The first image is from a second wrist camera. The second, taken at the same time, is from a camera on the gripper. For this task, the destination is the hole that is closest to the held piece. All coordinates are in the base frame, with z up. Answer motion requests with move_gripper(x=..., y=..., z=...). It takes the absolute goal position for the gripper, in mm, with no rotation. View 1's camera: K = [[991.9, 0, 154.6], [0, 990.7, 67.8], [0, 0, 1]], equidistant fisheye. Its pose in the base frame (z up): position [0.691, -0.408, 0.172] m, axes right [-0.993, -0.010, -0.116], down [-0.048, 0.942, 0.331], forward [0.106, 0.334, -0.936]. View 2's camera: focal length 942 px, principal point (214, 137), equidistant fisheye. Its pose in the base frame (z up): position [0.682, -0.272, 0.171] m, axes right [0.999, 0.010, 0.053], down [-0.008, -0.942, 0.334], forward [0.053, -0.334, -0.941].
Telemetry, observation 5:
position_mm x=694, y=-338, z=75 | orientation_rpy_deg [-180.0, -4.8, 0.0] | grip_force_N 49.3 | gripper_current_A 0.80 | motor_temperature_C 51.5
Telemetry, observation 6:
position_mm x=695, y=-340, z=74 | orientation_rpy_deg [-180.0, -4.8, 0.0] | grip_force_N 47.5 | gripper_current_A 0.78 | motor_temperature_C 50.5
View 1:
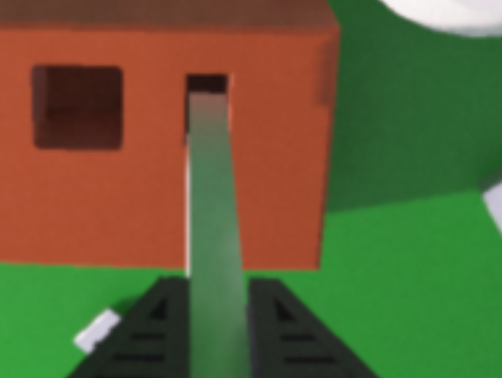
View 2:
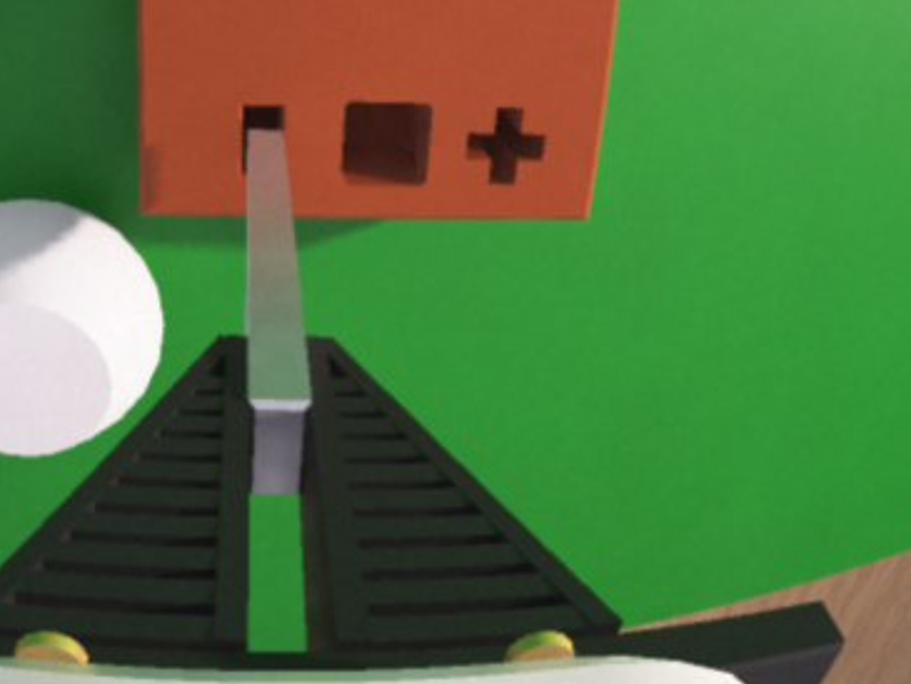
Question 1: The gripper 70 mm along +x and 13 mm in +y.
move_gripper(x=765, y=-327, z=74)
